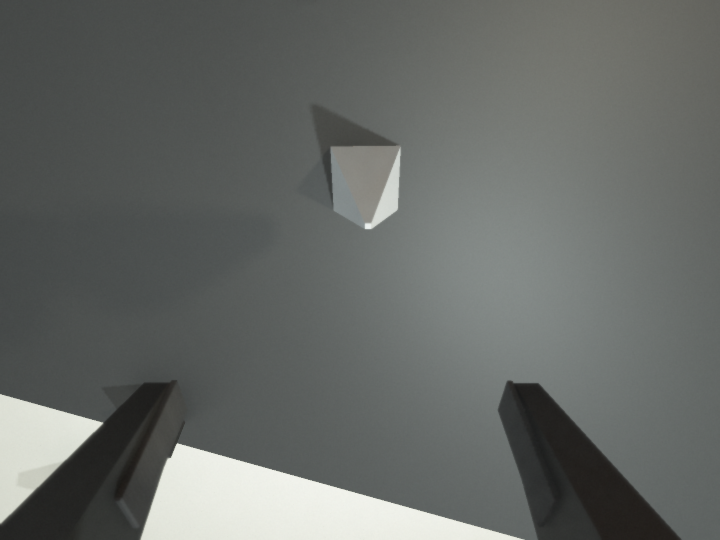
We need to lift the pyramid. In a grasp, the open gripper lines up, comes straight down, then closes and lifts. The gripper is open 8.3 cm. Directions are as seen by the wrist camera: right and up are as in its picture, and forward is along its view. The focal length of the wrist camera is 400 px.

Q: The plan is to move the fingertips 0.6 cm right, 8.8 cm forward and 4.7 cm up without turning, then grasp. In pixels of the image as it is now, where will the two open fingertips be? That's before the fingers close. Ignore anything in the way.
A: [275, 239] and [448, 240]

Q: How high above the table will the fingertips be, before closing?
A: 2.9 cm

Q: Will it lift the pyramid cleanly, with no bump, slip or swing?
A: No

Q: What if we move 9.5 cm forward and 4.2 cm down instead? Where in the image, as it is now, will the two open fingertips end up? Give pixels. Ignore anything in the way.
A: [267, 419] and [434, 419]

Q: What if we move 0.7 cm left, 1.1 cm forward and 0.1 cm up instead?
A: [175, 378] and [463, 378]

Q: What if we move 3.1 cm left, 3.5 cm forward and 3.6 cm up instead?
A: [137, 260] and [376, 262]

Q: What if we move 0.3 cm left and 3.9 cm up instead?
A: [171, 245] and [490, 247]
